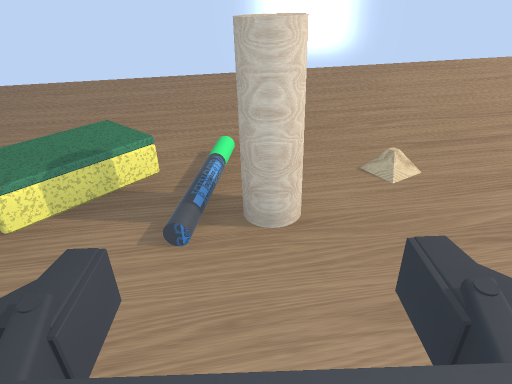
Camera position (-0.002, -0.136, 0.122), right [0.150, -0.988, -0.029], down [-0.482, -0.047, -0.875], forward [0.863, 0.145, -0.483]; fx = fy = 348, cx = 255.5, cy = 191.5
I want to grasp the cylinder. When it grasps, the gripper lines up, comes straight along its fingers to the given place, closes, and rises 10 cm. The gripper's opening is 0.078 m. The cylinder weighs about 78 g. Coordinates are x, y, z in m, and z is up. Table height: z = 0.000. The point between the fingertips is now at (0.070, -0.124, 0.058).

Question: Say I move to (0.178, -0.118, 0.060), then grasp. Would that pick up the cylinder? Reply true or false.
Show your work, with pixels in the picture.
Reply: Open fingertips: (202, 133) and (346, 128)
Their height above the table: 0.060 m
Way in: clear.
The fingers overlap it by 0.005 m from their tips.
They meet a corner or a slope.
That's too steep for friction to hold.
Answer: false
